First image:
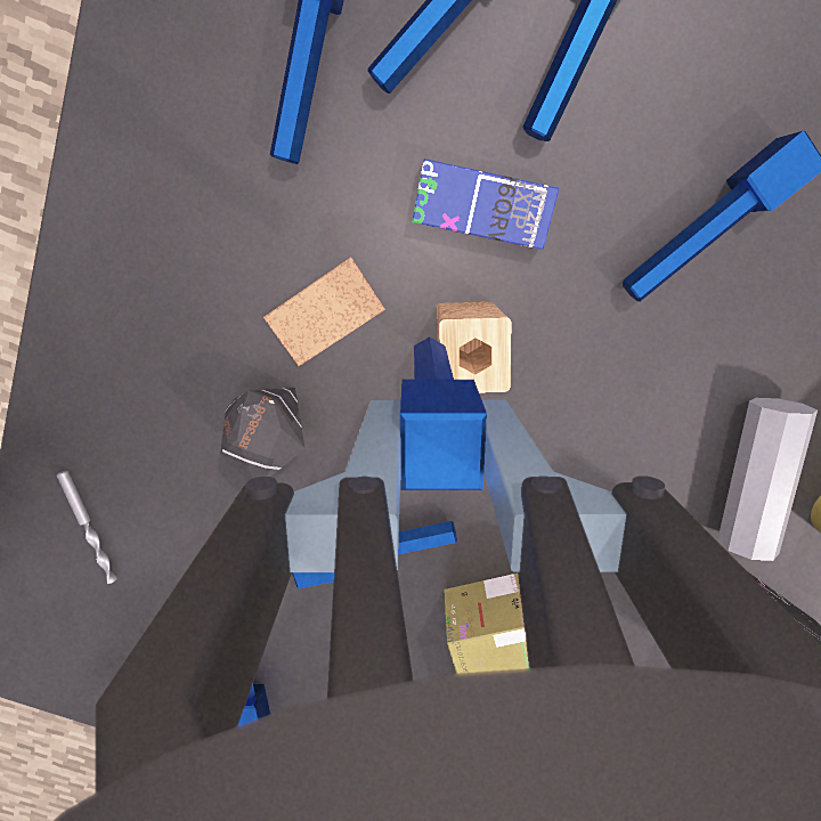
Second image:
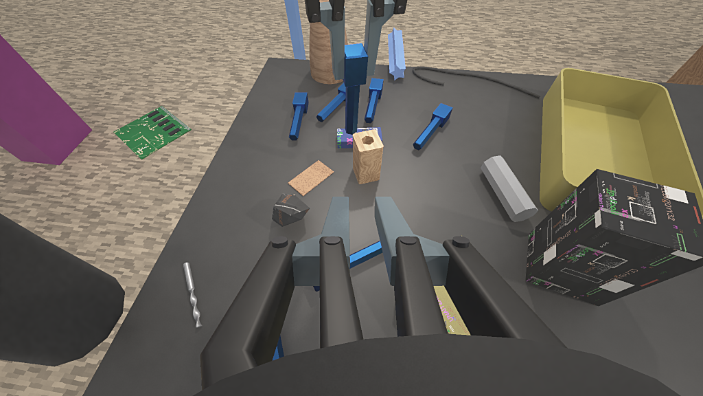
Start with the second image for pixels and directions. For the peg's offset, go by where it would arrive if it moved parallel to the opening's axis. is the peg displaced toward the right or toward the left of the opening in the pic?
toward the left
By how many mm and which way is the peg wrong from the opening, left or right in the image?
16.9 mm left
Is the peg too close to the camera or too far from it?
Too close
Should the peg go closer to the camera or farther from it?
Farther
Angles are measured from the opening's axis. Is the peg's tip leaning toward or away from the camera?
It's leaning away from the camera.
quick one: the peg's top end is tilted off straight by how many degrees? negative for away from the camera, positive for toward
+2°
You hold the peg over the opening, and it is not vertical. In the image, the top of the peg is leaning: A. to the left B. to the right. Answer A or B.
B
